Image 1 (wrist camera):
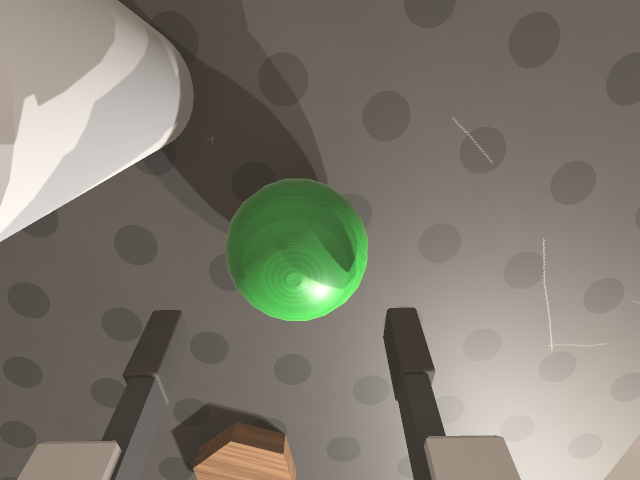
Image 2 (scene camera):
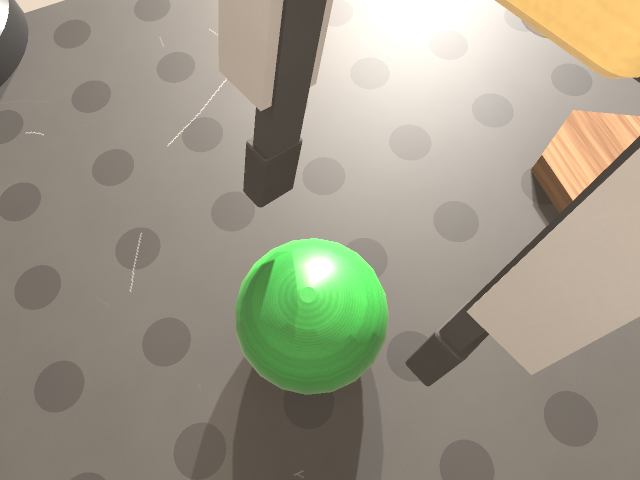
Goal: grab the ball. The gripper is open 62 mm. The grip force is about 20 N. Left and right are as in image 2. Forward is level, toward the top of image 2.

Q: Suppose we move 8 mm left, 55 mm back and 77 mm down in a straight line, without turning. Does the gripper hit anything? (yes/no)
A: yes
